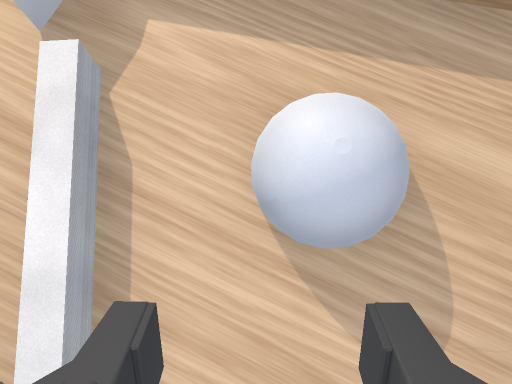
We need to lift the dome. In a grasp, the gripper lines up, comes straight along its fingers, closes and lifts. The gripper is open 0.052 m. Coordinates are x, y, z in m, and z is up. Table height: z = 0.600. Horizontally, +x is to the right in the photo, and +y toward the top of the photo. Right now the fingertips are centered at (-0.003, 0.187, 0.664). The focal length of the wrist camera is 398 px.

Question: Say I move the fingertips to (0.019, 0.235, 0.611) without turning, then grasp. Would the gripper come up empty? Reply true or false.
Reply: true
